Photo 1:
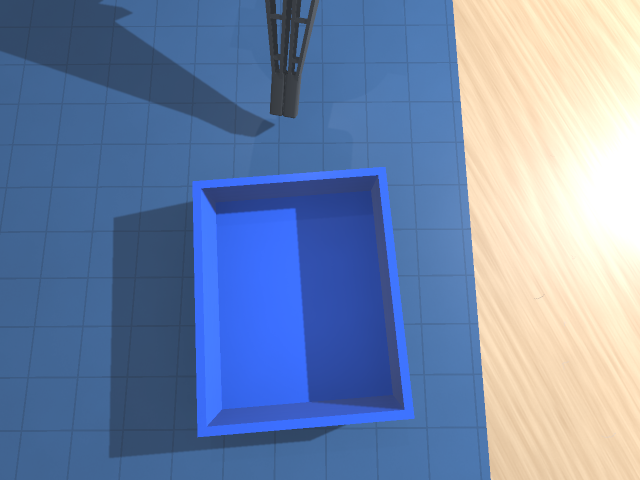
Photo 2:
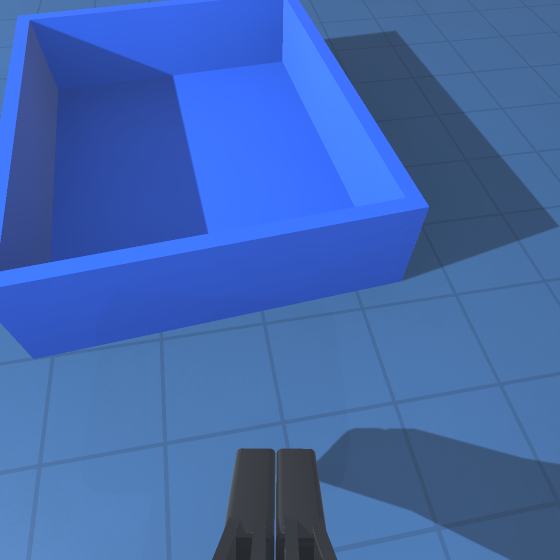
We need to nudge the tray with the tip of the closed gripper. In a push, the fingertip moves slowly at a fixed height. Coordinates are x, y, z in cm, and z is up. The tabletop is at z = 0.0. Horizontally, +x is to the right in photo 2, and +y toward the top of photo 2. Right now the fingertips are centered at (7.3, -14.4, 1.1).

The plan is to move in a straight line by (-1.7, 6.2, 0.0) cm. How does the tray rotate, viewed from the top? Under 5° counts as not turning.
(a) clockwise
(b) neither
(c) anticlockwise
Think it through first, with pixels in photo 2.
The push goes from (275, 469) to (213, 224).
In photo 2, it goes mostly up.
The center of mass is at (191, 147).
The push's line passes through the center of mass.
Pushing up, through the center of mass, slides it with almost no turn.
Answer: b

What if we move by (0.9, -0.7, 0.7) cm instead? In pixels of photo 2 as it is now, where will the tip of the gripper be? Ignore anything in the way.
(330, 503)
